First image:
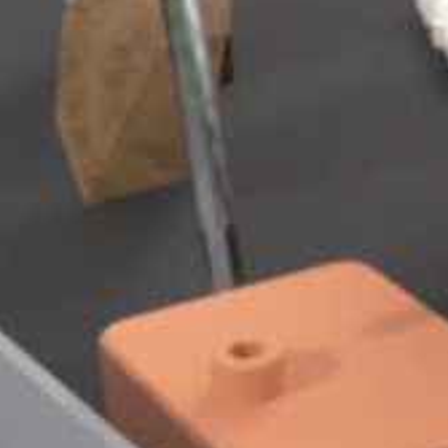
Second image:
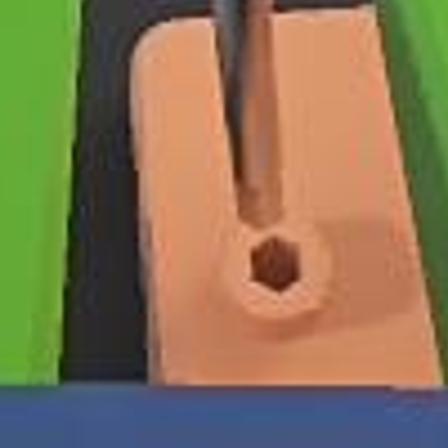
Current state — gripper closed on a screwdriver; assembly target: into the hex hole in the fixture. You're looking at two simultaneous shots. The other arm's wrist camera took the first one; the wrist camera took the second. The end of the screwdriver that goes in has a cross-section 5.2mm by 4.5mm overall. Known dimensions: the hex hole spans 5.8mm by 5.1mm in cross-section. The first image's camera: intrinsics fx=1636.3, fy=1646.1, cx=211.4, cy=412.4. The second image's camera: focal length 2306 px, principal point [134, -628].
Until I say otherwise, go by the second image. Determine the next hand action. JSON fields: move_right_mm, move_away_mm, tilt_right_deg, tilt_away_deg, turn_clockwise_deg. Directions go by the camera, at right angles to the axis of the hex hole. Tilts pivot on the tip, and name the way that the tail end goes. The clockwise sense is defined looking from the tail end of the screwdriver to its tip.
{"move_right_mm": 2.1, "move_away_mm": -1.4, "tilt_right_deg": 5, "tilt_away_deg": -3, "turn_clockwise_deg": -6}
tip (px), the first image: [227, 286]
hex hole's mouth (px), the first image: [247, 348]
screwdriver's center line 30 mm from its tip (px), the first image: [193, 84]
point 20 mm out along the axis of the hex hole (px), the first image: [241, 222]
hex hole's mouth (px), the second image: [277, 263]
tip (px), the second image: [261, 208]
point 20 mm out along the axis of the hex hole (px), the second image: [287, 184]
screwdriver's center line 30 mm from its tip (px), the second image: [246, 56]
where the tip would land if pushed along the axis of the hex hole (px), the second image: [257, 246]
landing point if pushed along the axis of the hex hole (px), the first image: [230, 346]
